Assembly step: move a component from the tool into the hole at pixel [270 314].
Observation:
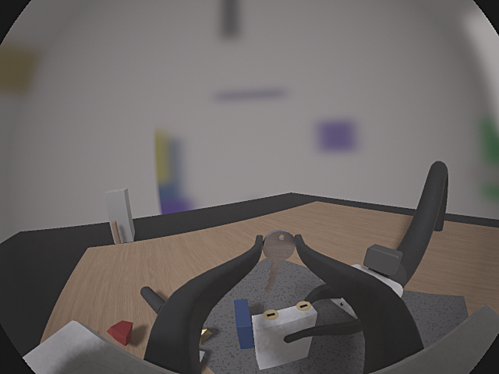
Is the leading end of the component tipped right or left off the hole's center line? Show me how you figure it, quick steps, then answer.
Leading end at (267, 291)
50 mm back along its center line: (281, 233)
If it were straight, that would be at (264, 234)
The difference has a component of 17.2 px right
At about 1.45 px/mm, that's 17.2 / 1.45 = 11.9 mm
Its rear end leans asin(11.9 / 50) = 14° that way, so its leading end points left
Answer: Left
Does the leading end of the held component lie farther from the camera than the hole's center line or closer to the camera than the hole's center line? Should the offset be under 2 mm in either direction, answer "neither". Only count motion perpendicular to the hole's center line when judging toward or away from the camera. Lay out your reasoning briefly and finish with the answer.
Leading end at (267, 291), hole at (270, 314)
Gap along the axis ≈ 17.3 mm
Pushed straight in, it lands at (267, 306)
Its miss has a component of 8.5 px farther from the camera
Scale that way ≈ 0.81 px/mm
Offset = 8.5 / 0.81 = 10.5 mm
Answer: Farther
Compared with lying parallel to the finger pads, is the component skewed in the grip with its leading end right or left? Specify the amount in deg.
12° left
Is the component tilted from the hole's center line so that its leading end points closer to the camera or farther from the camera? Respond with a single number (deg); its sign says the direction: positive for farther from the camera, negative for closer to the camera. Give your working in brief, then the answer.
Leading end at (267, 291)
50 mm back along its center line: (281, 233)
If it were straight, that would be at (264, 234)
The difference has a component of 1.6 px farther from the camera
At about 0.52 px/mm, that's 1.6 / 0.52 = 3.1 mm
Its rear end leans asin(3.1 / 50) = 4° that way, so its leading end points closer to the camera
Answer: -4
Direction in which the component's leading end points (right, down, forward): [-0.18, 0.98, 0.04]
